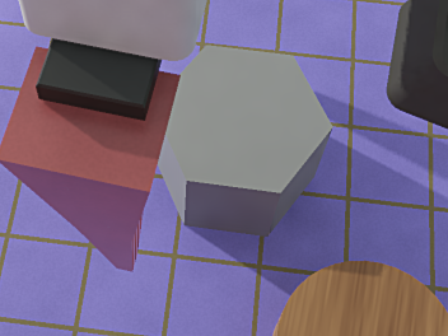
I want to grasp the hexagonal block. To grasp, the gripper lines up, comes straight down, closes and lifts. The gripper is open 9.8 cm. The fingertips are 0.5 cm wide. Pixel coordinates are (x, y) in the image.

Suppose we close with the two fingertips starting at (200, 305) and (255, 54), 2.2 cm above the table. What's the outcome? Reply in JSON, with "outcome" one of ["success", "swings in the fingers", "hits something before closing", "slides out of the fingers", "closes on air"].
{"outcome": "success"}
